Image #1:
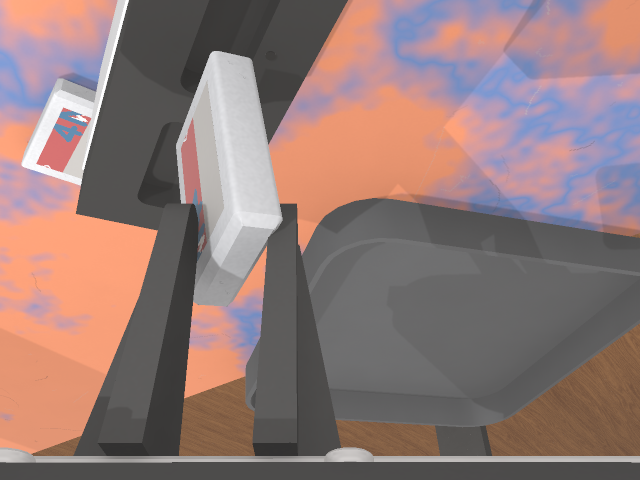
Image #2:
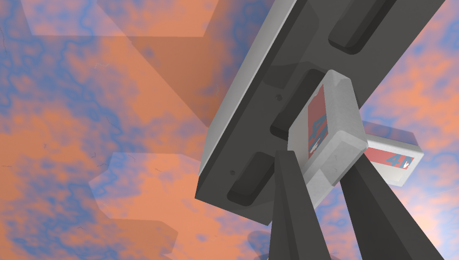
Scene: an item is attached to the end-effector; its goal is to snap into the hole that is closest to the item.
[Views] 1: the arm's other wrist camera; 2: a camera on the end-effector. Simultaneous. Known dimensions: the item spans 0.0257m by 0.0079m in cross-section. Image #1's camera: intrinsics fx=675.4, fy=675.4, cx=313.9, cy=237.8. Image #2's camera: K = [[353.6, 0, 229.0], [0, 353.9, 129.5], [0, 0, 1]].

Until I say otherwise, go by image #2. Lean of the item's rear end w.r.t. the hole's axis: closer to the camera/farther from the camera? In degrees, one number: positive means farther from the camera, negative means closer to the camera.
-4
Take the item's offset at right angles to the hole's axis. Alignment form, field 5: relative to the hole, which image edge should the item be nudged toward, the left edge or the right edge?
Left edge
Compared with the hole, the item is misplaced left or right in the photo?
Right
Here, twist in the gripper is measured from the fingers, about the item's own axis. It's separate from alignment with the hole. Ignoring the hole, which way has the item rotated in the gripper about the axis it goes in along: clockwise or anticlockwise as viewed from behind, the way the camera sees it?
clockwise
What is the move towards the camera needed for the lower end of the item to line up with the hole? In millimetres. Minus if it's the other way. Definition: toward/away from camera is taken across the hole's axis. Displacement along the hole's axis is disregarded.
-5
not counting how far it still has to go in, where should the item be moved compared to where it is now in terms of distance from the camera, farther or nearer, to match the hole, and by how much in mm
farther, 5 mm
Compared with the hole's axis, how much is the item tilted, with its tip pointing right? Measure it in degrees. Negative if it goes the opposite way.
6
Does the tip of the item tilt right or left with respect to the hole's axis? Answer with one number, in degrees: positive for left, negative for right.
-6
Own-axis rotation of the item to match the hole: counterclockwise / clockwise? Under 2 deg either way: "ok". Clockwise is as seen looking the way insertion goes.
ok
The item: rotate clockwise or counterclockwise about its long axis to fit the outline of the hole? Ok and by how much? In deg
clockwise, 1 deg
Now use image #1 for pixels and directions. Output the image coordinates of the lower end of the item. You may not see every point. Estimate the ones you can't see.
[211, 100]
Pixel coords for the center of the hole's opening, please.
[227, 41]
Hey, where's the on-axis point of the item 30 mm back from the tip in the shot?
[228, 226]
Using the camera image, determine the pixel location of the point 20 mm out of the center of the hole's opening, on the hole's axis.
[226, 113]
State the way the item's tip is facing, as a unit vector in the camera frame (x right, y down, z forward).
[-0.18, -0.81, 0.56]
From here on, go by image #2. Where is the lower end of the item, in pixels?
[318, 104]
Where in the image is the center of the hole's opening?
[301, 107]
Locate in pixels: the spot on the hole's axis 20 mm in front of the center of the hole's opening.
[307, 139]
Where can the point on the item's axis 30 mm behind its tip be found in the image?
[321, 158]
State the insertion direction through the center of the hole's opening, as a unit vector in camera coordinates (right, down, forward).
[0.07, -0.55, 0.84]
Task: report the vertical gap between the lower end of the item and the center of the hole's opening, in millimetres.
9 mm
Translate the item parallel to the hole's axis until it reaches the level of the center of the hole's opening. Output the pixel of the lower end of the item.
[314, 91]
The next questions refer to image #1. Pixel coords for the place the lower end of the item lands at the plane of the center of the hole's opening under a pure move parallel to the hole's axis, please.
[212, 69]
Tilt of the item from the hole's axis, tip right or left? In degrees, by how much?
left, 7 deg
